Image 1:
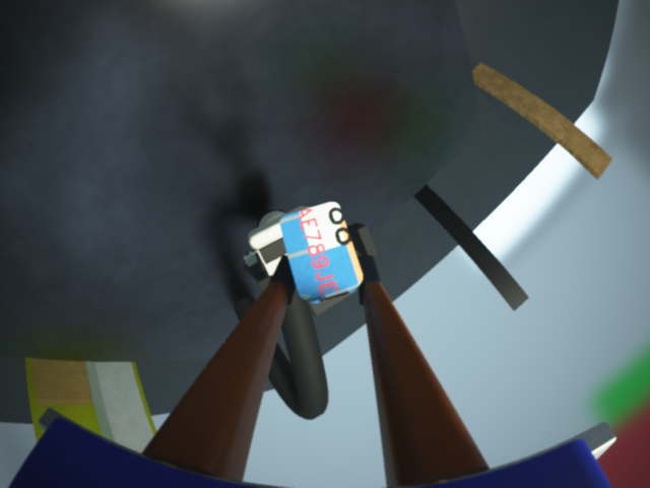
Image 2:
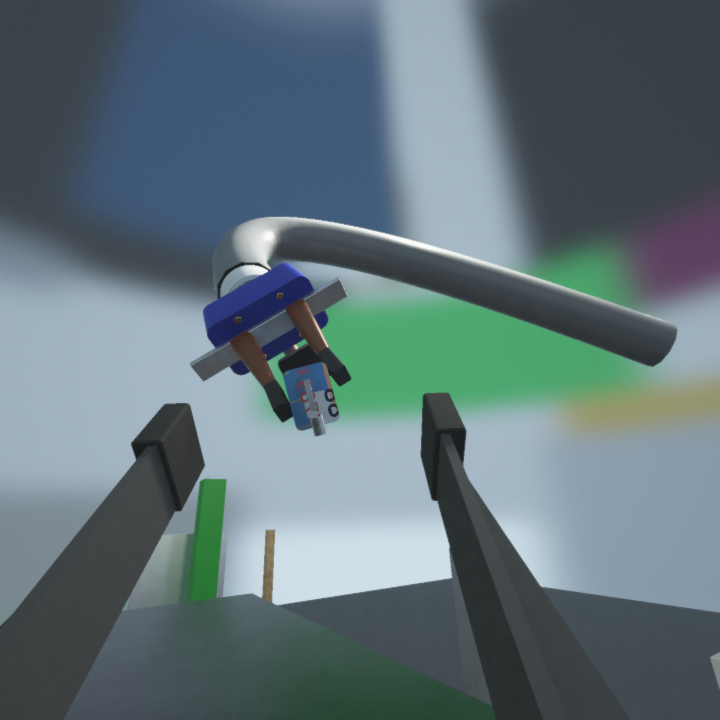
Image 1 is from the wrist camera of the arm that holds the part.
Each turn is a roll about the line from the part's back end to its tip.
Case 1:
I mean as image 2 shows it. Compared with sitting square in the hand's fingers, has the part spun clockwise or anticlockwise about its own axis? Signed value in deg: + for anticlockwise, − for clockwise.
-17.3

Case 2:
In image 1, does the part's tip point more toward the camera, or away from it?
away

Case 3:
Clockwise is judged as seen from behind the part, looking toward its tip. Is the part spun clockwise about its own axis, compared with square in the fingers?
no
